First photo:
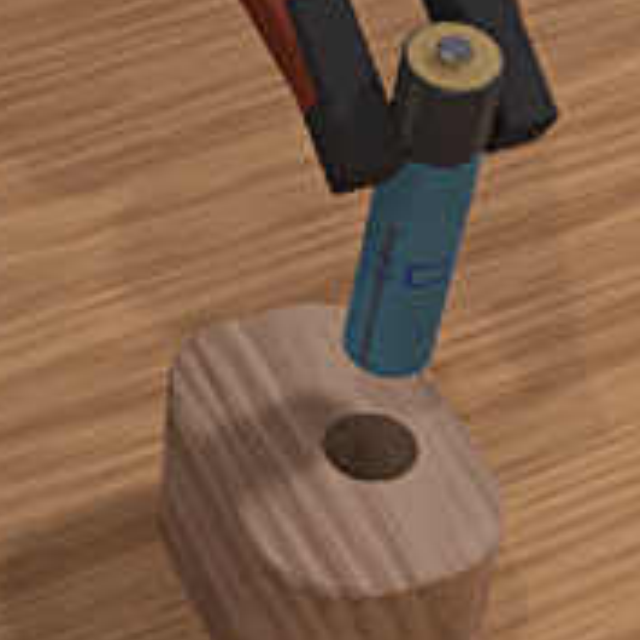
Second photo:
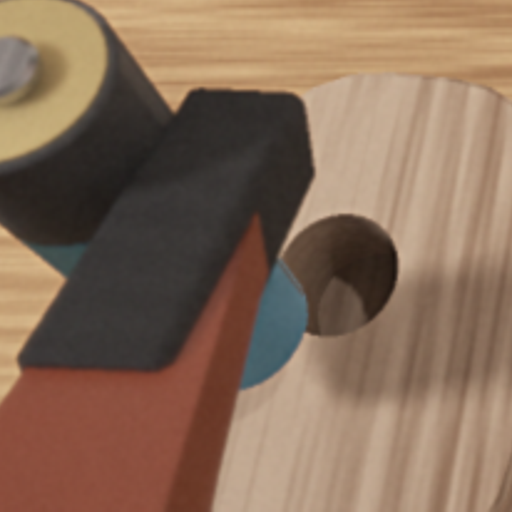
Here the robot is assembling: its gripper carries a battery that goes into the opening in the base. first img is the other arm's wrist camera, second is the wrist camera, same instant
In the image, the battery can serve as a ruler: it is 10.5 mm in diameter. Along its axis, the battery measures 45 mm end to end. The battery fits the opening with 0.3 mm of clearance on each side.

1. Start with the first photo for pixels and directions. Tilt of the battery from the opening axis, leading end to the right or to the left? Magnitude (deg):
3 degrees left

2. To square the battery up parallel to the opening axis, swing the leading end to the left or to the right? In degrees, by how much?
3 degrees right

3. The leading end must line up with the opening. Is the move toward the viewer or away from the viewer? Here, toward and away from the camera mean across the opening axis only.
toward

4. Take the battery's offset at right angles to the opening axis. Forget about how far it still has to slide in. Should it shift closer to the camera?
Yes

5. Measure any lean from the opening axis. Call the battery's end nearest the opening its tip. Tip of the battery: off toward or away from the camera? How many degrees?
Away, 5°
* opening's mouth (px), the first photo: (370,446)
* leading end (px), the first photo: (387,345)
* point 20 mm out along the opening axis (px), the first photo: (390,318)
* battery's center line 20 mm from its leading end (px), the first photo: (415,223)
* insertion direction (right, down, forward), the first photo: [-0.02, 0.68, 0.73]
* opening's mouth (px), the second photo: (337,273)
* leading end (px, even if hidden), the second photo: (242,326)
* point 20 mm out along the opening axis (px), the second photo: (275,213)
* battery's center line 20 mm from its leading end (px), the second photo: (161,240)
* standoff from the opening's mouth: 8.7 mm
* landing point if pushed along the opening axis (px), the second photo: (272,345)
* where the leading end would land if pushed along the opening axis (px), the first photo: (379,399)

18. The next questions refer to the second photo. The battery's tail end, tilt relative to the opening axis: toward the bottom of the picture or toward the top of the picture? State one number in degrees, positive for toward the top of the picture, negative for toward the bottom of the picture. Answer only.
+6
